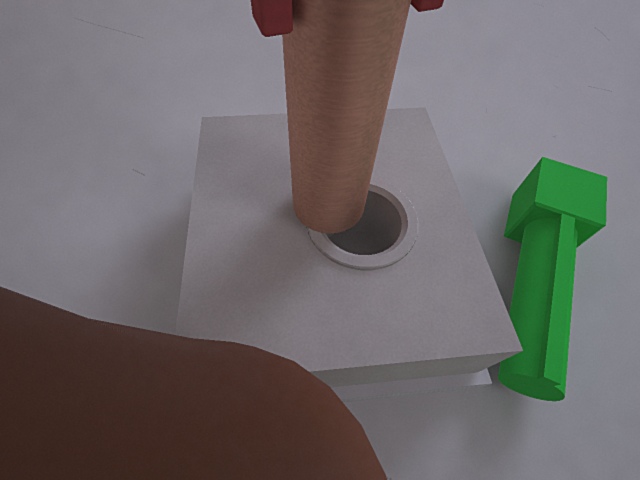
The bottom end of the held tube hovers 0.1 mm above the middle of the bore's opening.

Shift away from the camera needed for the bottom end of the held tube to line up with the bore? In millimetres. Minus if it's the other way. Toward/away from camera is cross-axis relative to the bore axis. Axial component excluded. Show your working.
Tip at (328, 203), bore at (362, 217)
Gap along the axis ≈ 0.1 mm
Pushed straight in, it lands at (328, 203)
Its miss has a component of 8.8 px away from the camera
Scale that way ≈ 2.43 px/mm
Offset = 8.8 / 2.43 = 3.6 mm
Answer: -3.6
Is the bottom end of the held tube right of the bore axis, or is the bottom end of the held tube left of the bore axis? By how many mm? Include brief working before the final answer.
Tip at (328, 203), bore at (362, 217)
Gap along the axis ≈ 0.1 mm
Pushed straight in, it lands at (328, 203)
Its miss has a component of 35.4 px left
Scale that way ≈ 3.03 px/mm
Offset = 35.4 / 3.03 = 11.7 mm
Answer: 11.7 mm left
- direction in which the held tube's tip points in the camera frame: [-0.02, 0.53, 0.85]
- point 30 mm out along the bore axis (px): (377, 149)
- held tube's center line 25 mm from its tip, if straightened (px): (333, 147)
